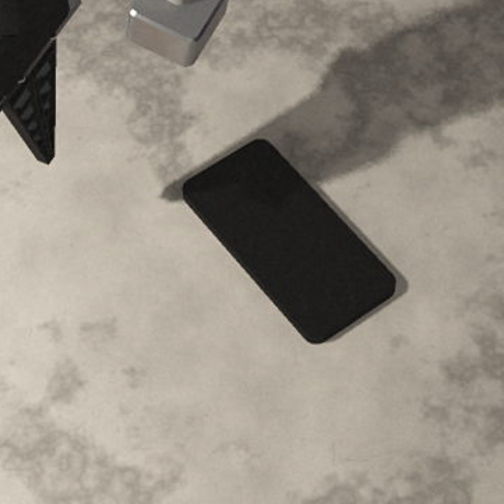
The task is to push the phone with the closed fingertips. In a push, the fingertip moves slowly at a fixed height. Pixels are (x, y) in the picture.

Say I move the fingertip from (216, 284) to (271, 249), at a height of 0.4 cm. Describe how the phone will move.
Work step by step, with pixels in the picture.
In the picture, it goes mostly right.
The center of mass is at (287, 237).
The push's line passes through the center of mass.
Pushing right, through the center of mass, slides it with almost no turn.
Answer: It slides along with almost no turn.
